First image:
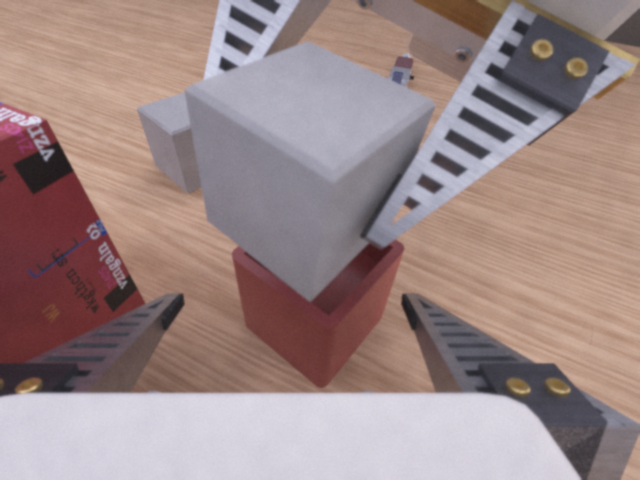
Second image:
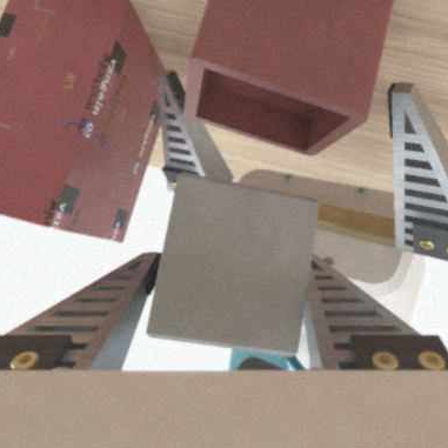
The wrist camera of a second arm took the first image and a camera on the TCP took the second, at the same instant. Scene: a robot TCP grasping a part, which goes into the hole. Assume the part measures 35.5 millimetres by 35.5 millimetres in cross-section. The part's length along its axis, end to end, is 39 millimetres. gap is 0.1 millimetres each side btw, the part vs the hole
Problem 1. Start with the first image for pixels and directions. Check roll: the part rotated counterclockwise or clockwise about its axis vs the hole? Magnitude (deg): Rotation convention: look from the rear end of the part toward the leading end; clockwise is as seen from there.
0°
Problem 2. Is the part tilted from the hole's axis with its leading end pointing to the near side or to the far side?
Far side
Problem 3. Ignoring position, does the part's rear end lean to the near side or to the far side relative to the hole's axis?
Near side
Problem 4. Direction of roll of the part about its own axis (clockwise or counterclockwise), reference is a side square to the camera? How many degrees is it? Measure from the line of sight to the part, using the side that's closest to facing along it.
36° clockwise
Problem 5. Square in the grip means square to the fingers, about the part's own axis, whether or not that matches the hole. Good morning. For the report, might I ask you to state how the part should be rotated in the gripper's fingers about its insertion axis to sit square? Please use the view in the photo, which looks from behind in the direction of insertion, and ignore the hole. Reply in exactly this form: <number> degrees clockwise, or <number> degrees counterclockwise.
11 degrees counterclockwise
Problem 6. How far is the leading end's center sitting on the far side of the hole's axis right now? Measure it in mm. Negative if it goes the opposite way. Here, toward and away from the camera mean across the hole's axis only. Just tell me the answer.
-9
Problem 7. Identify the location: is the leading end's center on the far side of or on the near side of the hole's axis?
Near side
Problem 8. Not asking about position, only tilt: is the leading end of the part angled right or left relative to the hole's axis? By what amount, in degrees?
4° left
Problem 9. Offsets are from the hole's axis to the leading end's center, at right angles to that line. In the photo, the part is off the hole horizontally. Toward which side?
The left side
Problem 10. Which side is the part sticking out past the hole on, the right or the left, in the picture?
left
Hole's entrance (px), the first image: [320, 250]
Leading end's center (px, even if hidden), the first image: [301, 224]
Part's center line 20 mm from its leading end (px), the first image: [308, 167]
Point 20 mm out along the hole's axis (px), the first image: [323, 204]
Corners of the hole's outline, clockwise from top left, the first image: [243, 253], [313, 200], [393, 247], [329, 315]
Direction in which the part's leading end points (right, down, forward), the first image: [-0.12, 0.64, 0.76]
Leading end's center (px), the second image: [240, 193]
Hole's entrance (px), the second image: [263, 117]
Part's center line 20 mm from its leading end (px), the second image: [228, 264]
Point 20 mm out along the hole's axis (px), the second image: [244, 187]
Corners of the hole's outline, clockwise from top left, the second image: [204, 67], [351, 117], [305, 151], [195, 116]
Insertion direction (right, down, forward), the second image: [0.25, -0.95, 0.19]
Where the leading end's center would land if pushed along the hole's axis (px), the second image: [258, 128]
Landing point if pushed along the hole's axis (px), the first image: [300, 269]
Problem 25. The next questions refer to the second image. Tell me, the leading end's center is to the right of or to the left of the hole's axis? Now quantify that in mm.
1 mm left
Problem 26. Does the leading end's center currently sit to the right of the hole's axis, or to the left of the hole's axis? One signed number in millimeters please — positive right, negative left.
-1
